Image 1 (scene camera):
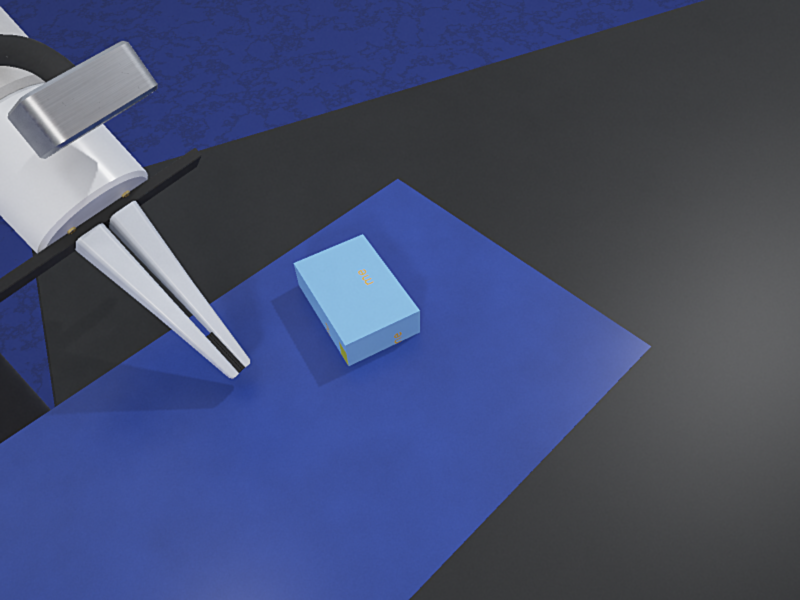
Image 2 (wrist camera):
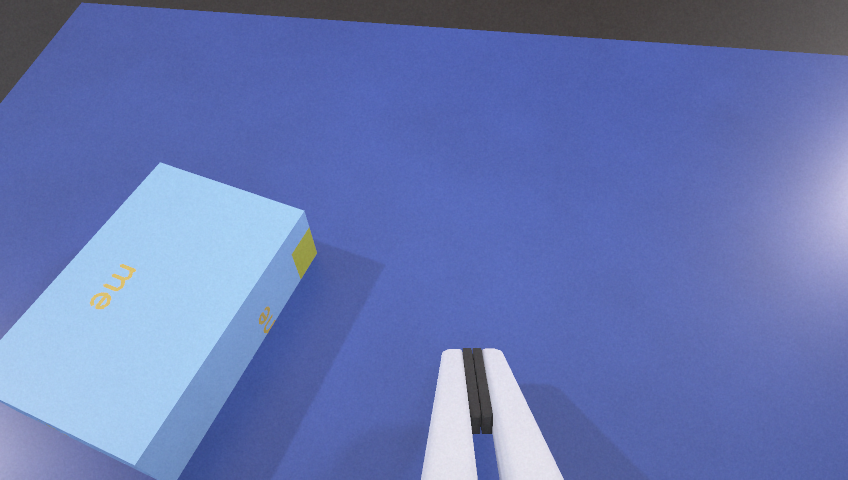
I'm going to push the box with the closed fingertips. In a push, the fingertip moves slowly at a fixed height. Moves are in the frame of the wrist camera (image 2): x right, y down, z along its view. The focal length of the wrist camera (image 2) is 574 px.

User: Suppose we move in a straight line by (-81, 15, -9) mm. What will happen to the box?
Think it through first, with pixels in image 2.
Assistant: The push goes from (471, 355) to (120, 429).
In image 2, it goes mostly left.
The center of mass is at (165, 308). Projected to the push's height, it's at (161, 303).
The push's line passes below the center of mass.
Pushing left, below the center of mass, turns it clockwise.
Answer: It slides, and turns clockwise by about 25° (seen from above).
